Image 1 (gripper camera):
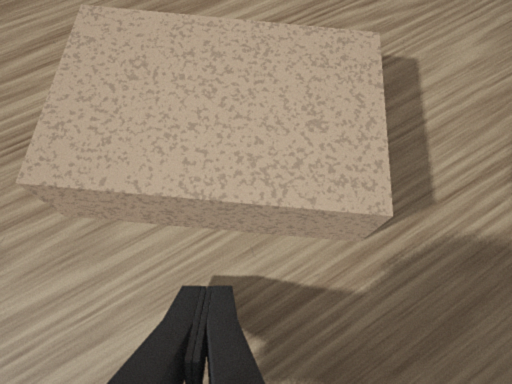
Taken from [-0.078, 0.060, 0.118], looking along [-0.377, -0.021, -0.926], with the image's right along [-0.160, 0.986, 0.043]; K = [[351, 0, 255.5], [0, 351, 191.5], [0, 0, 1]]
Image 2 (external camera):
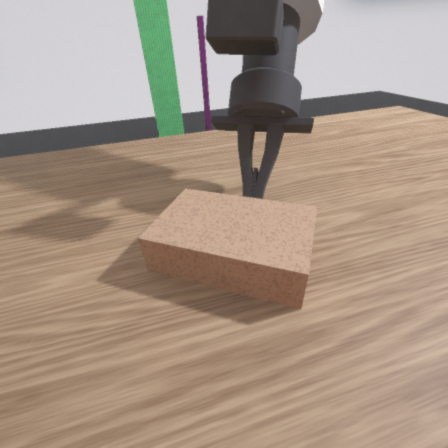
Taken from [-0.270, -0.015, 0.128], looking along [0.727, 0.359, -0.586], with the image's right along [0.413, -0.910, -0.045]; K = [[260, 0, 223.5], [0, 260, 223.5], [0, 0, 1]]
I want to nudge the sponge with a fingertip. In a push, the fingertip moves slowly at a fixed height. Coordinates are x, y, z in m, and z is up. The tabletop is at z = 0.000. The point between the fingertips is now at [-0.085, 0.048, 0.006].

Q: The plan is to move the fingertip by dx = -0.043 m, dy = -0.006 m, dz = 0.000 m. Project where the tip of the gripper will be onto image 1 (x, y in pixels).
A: [217, 173]

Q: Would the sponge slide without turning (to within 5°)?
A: Yes
